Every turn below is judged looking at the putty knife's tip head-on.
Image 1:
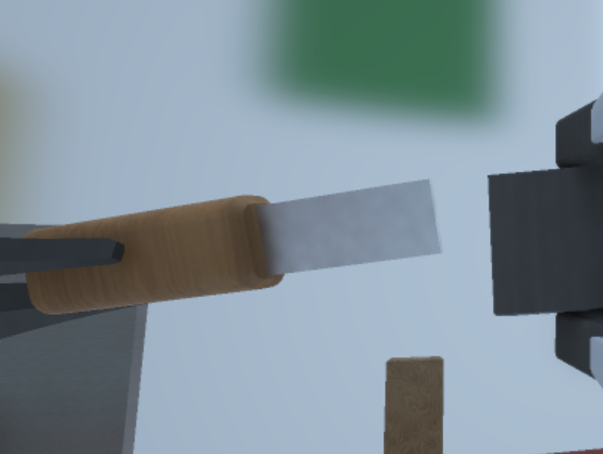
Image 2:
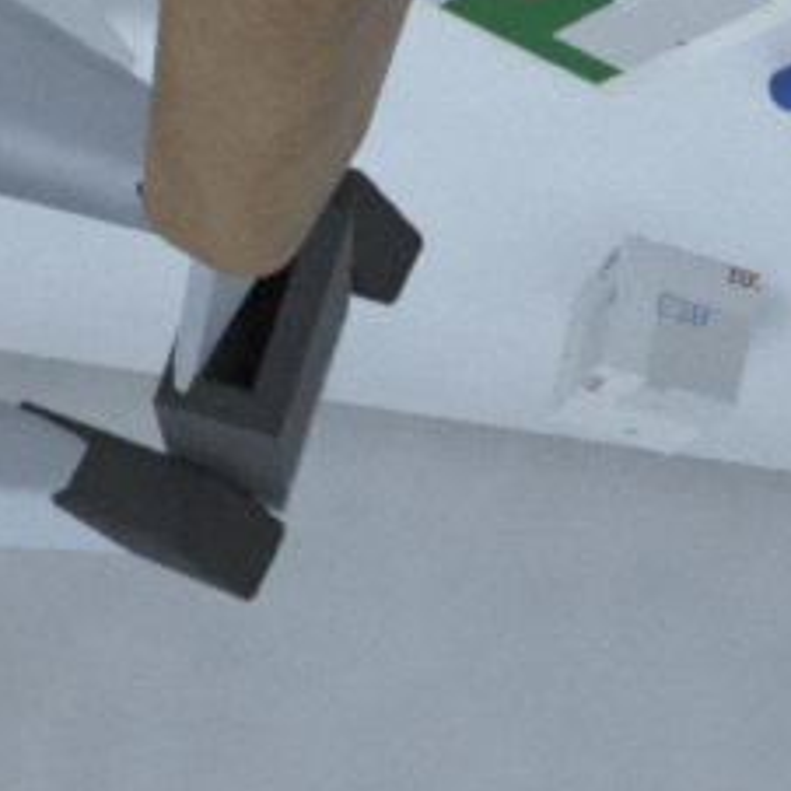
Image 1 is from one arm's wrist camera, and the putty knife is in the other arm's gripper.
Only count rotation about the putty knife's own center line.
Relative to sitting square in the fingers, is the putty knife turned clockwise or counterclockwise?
counterclockwise
